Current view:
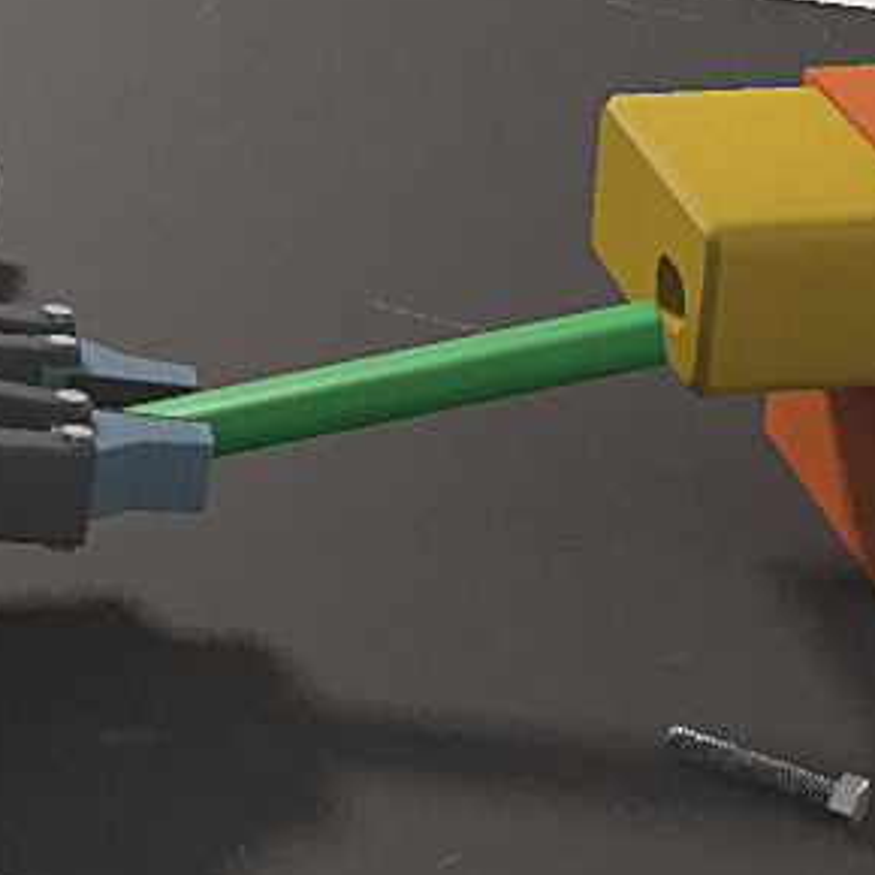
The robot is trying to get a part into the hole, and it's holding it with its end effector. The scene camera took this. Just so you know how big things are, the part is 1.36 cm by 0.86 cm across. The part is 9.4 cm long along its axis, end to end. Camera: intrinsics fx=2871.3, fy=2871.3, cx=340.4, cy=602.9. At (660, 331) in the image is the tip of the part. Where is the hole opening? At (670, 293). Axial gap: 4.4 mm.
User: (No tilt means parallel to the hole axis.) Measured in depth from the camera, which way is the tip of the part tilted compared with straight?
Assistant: Toward the camera

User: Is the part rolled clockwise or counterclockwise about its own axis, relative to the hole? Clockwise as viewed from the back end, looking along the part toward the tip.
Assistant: counterclockwise

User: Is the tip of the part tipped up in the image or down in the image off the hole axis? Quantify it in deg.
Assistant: up, 8 deg

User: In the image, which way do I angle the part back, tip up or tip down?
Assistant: Tip down

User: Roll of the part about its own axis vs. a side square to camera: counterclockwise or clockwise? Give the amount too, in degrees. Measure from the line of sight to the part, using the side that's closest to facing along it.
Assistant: clockwise, 21 deg

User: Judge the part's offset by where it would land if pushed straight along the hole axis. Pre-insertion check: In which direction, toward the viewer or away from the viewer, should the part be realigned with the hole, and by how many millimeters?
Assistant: Away from the viewer, 8.3 mm

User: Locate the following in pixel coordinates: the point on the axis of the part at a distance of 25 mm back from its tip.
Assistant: (503, 364)

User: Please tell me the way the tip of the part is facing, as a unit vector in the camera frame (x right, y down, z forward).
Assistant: [0.98, -0.20, -0.04]

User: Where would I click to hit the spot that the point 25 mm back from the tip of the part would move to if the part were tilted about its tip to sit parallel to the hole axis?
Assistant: (504, 340)

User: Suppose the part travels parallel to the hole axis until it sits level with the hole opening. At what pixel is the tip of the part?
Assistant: (687, 329)
